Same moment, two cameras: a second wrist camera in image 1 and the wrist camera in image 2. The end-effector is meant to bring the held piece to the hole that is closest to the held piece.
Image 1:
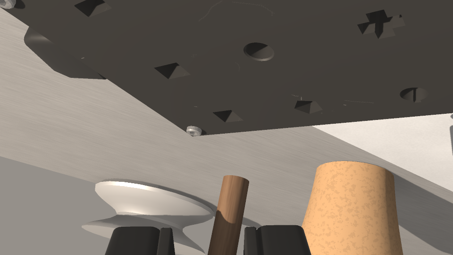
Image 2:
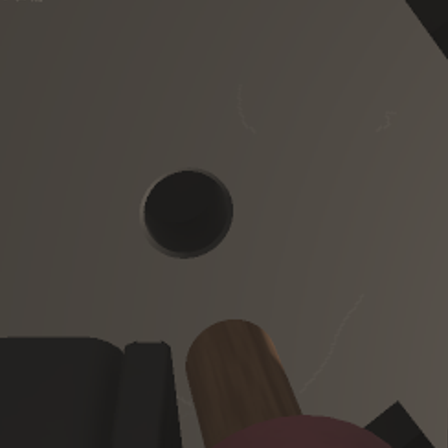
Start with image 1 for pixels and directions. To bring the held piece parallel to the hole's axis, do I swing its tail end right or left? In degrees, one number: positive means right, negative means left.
0
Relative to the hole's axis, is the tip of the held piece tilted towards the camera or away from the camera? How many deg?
0°
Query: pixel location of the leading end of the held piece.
x=236, y=179
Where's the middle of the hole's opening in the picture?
x=258, y=52
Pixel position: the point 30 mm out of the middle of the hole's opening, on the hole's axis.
x=235, y=170
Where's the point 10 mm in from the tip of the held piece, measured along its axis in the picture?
x=227, y=227
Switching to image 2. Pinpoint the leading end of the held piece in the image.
x=231, y=363
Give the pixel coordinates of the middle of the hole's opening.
x=186, y=213
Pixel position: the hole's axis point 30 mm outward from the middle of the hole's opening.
x=236, y=351
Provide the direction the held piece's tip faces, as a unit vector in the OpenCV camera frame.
[-0.22, -0.12, 0.97]
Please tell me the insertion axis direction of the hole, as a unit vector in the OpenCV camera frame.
[-0.22, -0.12, 0.97]
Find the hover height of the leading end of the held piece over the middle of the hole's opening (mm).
32.0
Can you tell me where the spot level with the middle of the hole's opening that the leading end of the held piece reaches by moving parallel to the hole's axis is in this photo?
x=179, y=212
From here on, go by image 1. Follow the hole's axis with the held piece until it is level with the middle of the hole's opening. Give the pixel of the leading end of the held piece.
x=261, y=52
